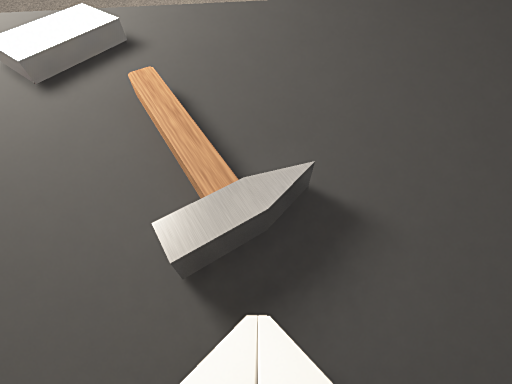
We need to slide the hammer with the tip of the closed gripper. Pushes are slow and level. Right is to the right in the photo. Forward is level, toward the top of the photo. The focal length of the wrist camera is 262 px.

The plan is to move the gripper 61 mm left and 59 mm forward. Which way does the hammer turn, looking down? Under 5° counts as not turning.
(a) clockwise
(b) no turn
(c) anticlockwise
a

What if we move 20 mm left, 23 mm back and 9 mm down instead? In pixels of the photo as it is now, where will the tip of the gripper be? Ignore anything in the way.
(210, 383)

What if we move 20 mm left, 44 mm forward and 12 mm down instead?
(222, 237)

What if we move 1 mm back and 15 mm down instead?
(257, 327)

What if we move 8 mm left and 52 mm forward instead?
(243, 215)

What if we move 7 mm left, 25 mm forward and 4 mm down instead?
(243, 266)

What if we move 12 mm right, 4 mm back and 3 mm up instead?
(286, 328)
